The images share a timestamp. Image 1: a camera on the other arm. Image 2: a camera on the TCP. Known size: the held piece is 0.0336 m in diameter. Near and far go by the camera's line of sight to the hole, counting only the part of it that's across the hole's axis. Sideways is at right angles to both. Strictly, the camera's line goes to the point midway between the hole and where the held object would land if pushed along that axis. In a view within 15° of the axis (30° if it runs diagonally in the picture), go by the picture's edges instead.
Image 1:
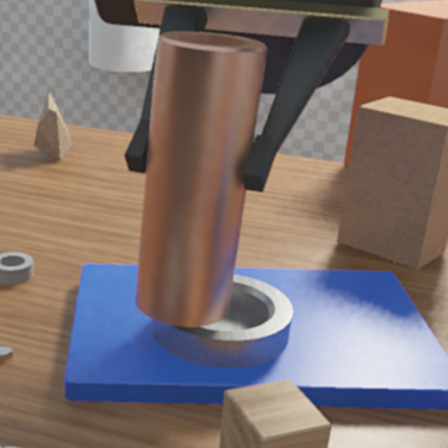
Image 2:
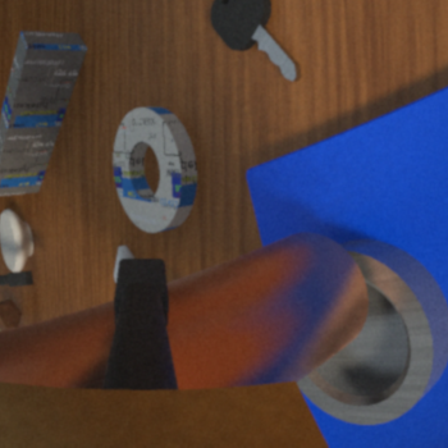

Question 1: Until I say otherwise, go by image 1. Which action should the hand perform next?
Tilt the held piece's rear end 3° left and 2° to the near side, pivoting on its tip. Move the held piece 14 mm right and 7 mm to the far side. Then guide it straight in.
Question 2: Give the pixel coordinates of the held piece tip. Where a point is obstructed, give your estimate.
[181, 304]
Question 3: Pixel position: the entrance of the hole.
[222, 303]
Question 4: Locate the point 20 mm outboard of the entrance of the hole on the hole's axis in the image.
[226, 254]
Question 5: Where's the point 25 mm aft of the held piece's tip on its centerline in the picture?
[189, 239]
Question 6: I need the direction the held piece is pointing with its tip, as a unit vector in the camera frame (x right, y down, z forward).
[-0.09, 0.90, 0.43]
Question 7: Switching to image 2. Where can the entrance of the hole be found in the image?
[346, 342]
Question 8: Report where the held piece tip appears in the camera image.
[313, 293]
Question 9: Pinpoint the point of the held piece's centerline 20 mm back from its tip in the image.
[262, 321]
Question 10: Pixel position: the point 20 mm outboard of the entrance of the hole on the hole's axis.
[295, 372]
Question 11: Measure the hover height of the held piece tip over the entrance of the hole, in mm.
2
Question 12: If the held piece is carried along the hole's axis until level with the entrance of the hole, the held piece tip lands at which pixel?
[318, 290]
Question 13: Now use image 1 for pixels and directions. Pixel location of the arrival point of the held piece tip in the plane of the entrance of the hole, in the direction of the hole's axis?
[181, 310]
